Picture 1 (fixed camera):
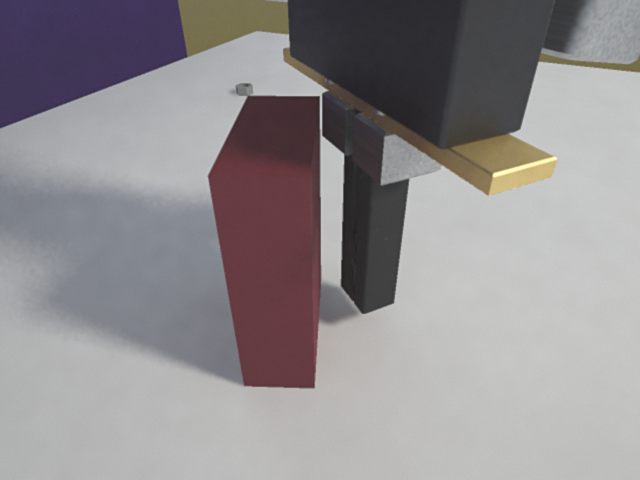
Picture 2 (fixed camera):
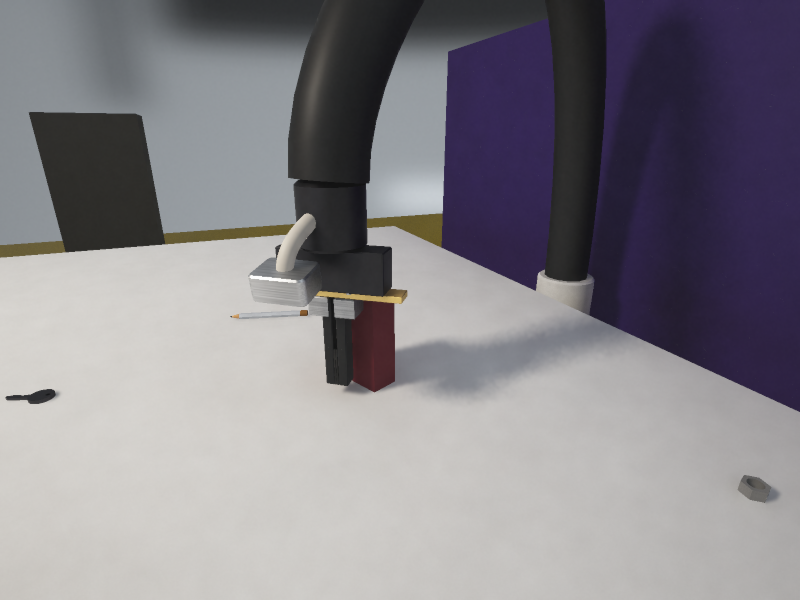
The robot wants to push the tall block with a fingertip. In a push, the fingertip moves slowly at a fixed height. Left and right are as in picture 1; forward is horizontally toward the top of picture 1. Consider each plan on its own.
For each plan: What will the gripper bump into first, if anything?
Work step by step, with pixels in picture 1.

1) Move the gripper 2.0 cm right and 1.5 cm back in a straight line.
Path of the gripper's tip: (366, 294) to (415, 316)
Height above the table: 1.3 cm to 1.3 cm
Nothing is in the way.
Answer: Nothing

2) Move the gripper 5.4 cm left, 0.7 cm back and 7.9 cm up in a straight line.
Path of the gripper's tip: (366, 294) to (228, 143)
Height above the table: 1.3 cm to 9.3 cm
After 0.3 cm, a finger hits the tall block at (318, 106).
Answer: The tall block
